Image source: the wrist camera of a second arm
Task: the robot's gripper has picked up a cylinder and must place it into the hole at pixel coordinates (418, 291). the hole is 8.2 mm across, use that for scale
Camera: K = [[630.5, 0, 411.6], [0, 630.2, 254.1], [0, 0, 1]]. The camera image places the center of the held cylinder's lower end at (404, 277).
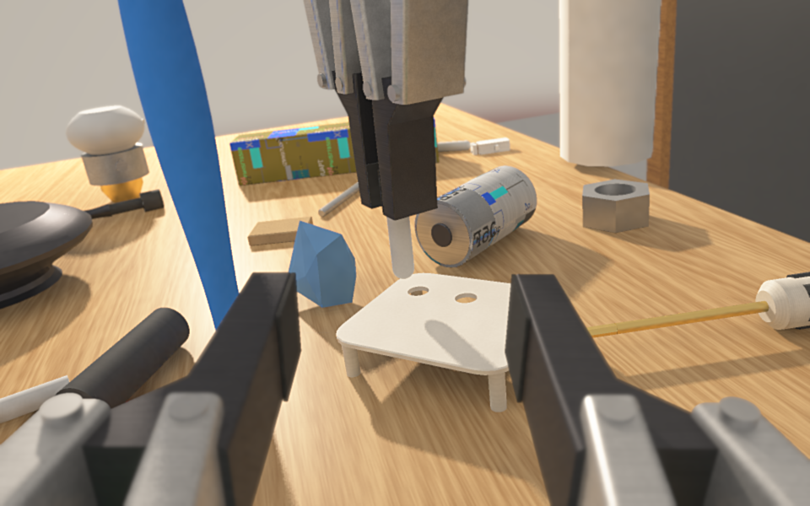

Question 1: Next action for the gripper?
Move the cylinder 4.5 mm right and 6.8 mm to the far side. Then push it straight in.
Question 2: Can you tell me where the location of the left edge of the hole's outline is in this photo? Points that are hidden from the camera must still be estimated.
(407, 292)
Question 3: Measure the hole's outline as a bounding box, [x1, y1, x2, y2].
[407, 286, 428, 295]
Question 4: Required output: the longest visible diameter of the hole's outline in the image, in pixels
22 px
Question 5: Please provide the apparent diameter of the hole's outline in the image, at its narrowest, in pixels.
9 px
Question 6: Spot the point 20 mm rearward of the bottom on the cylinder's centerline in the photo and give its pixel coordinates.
(399, 226)
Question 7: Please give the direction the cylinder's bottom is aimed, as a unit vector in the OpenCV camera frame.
[0.09, 0.92, 0.39]
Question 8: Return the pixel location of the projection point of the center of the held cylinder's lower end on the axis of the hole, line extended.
(415, 269)
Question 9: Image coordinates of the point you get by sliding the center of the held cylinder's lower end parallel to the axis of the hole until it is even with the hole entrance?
(407, 300)
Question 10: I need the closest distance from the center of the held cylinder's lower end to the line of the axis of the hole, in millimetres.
8.1 mm
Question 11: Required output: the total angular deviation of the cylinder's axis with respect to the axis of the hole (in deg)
2 deg
